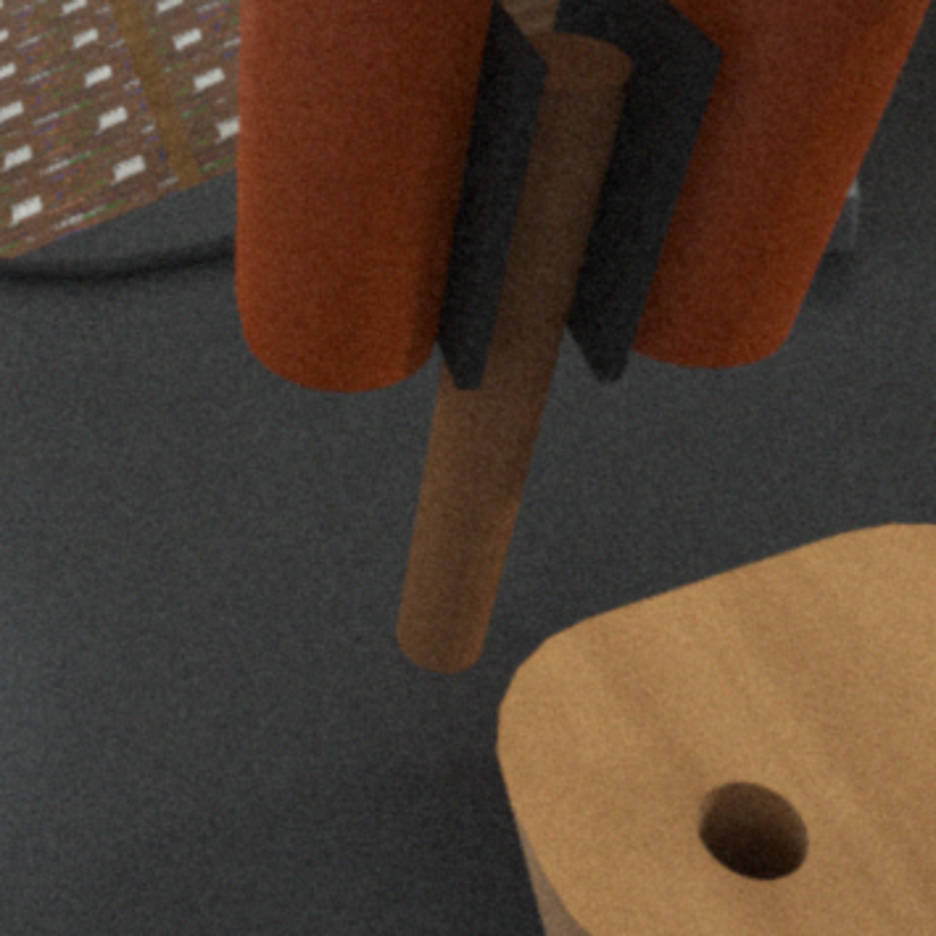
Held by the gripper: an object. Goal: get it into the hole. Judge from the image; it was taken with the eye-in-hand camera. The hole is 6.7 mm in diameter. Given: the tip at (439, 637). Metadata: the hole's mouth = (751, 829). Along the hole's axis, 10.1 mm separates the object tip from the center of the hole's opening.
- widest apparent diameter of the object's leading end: 88 px
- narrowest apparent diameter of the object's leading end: 67 px
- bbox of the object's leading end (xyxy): [396, 603, 482, 673]
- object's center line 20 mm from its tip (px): (479, 447)
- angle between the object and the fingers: 0.0°
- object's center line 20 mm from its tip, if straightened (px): (388, 465)
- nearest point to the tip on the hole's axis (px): (753, 758)
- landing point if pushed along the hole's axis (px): (459, 705)
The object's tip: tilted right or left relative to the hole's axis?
left
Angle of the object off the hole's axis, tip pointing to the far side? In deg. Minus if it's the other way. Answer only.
-4.0
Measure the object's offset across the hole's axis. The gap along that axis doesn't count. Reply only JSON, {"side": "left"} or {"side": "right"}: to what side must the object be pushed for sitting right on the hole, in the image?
{"side": "right"}
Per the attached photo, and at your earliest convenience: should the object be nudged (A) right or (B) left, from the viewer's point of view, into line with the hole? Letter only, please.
A
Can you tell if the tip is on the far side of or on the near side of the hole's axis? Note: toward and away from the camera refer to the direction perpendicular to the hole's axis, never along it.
far side
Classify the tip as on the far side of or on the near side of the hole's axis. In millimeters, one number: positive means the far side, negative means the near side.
9.7
